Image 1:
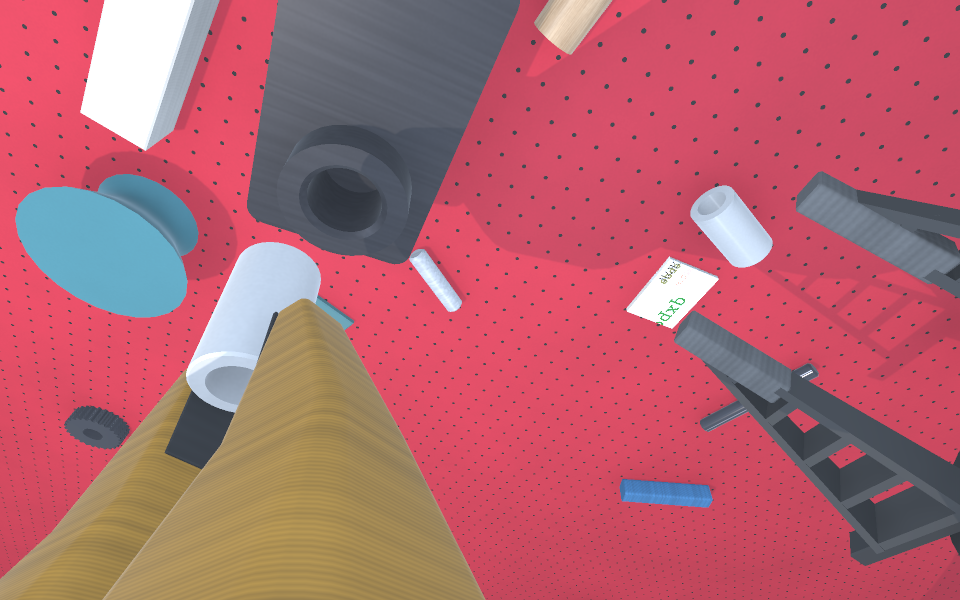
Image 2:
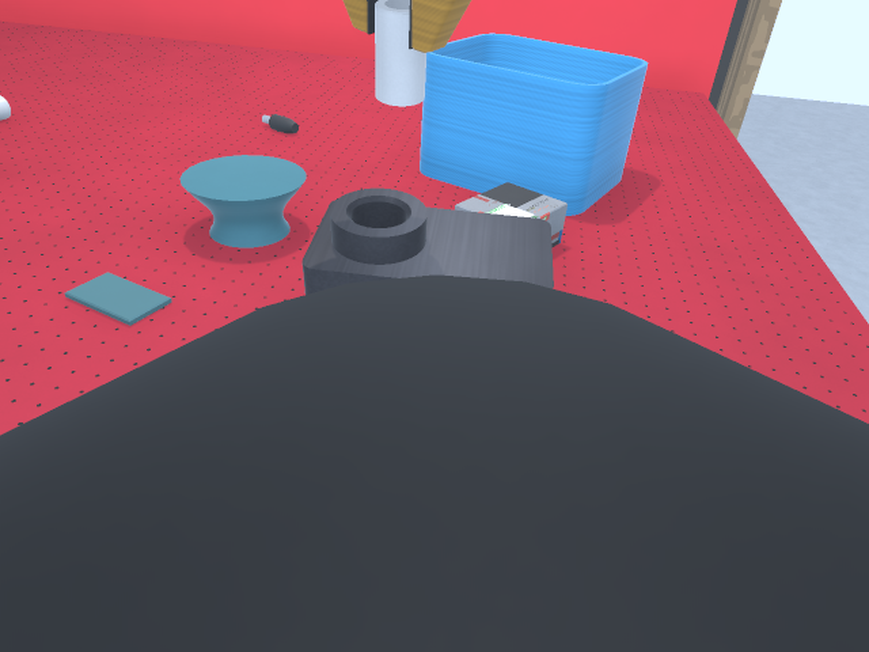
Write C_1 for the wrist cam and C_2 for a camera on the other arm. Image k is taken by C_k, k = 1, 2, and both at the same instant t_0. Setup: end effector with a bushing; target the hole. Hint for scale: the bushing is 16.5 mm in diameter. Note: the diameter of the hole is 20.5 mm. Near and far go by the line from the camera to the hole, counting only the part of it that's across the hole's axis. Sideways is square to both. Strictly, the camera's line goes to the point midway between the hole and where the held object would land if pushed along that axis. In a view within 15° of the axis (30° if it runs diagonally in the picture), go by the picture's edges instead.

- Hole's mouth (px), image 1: [343, 204]
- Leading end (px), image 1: [279, 274]
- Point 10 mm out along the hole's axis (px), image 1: [336, 225]
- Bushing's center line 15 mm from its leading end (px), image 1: [260, 327]
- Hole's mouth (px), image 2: [378, 211]
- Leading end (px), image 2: [400, 95]
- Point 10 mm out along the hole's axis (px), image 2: [378, 186]
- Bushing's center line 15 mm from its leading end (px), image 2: [401, 49]
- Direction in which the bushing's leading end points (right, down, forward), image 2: [-0.05, 0.74, 0.67]
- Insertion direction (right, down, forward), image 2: [-0.05, 0.77, 0.64]
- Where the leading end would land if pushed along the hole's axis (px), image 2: [398, 203]
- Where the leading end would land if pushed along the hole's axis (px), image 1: [321, 177]

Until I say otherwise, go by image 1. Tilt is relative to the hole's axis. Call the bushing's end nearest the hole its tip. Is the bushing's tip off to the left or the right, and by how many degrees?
The left, 2°

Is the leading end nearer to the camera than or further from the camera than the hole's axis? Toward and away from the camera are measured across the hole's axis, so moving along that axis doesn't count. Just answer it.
Nearer

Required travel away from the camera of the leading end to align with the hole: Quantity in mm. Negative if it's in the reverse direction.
5.5
